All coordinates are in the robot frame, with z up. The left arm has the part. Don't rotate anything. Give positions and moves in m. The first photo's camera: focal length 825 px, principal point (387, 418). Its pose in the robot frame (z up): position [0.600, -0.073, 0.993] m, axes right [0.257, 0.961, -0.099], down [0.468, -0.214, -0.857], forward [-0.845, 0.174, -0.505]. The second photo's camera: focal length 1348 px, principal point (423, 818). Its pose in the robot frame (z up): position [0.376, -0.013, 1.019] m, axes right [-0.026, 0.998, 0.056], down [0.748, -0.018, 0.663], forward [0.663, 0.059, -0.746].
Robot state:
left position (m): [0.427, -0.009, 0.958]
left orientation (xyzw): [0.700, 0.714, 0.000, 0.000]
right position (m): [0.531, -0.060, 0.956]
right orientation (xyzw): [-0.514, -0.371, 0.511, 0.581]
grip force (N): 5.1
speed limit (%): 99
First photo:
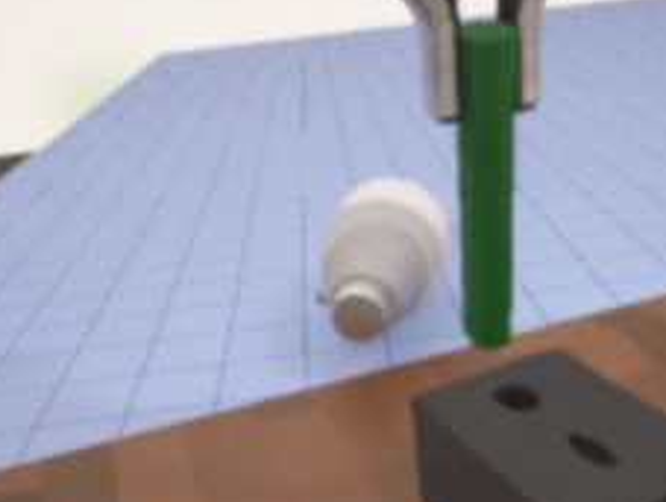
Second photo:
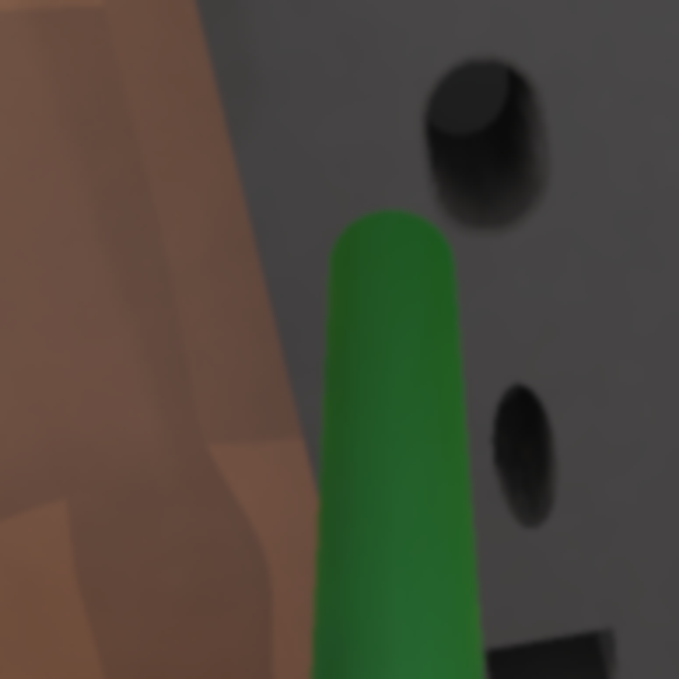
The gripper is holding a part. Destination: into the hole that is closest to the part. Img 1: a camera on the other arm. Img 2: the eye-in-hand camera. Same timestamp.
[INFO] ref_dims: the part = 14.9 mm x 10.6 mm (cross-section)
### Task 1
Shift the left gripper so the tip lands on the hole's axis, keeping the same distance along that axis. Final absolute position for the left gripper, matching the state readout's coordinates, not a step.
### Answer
[0.422, 0.001, 0.958]
